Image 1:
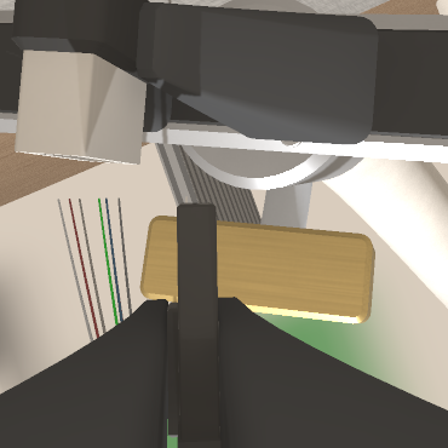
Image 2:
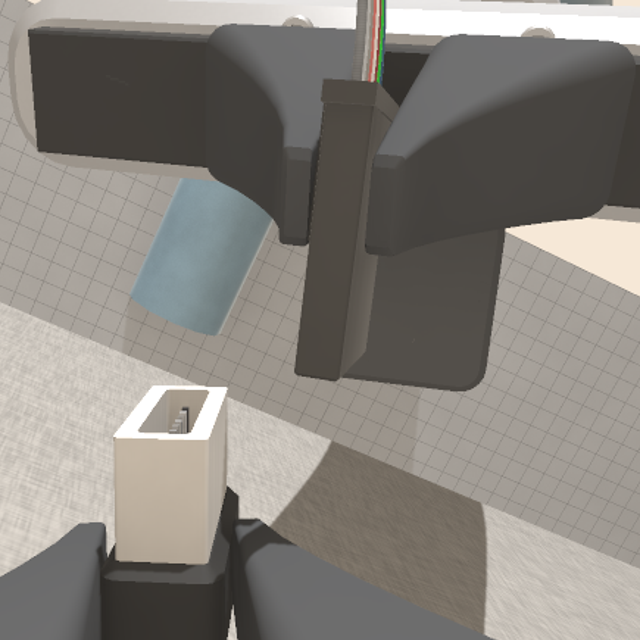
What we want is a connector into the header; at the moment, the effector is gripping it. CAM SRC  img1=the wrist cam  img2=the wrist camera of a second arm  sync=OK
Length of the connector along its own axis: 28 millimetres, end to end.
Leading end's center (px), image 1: (195, 203)
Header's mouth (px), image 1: (84, 158)
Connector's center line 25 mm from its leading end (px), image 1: (198, 405)
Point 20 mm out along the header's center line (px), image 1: (70, 308)
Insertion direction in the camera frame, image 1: [0.07, -1.00, 0.05]
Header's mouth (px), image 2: (177, 409)
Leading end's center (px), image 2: (332, 363)
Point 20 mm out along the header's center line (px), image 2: (176, 219)
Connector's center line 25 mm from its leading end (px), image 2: (362, 125)
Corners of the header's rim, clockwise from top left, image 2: (166, 389), (210, 390), (190, 434), (135, 432)
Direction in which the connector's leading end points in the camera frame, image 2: [-0.10, 0.98, 0.18]
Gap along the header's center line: 5 mm
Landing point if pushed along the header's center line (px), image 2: (331, 406)
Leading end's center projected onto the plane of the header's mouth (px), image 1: (198, 166)
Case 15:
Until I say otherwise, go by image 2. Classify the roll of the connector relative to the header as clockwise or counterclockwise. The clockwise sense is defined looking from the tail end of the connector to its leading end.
Clockwise
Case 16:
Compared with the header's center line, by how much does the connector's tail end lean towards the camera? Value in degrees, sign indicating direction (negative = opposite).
1
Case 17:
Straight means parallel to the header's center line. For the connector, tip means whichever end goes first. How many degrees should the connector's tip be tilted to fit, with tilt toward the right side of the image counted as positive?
5°
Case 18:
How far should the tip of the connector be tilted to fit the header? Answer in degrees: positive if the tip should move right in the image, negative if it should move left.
+5°
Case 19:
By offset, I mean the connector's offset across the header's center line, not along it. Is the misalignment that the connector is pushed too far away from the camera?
Yes
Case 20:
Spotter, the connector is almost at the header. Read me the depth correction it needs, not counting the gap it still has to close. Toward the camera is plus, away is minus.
+2 mm
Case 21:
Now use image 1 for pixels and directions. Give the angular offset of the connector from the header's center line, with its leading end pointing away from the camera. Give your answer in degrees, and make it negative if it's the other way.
1
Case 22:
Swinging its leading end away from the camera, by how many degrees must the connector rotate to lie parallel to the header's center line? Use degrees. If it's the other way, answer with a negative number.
-1
